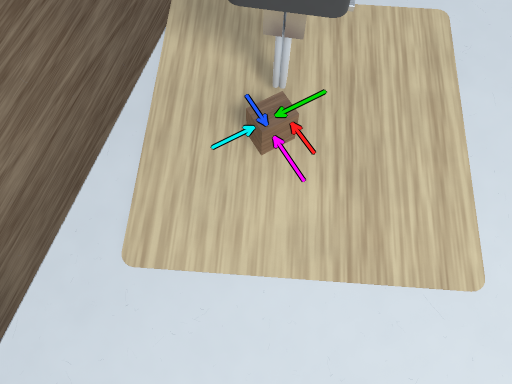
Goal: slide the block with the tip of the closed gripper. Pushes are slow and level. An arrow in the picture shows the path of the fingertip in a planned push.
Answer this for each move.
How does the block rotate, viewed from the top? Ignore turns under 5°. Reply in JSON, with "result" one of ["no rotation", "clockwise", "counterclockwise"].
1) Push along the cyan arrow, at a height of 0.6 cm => {"result": "clockwise"}
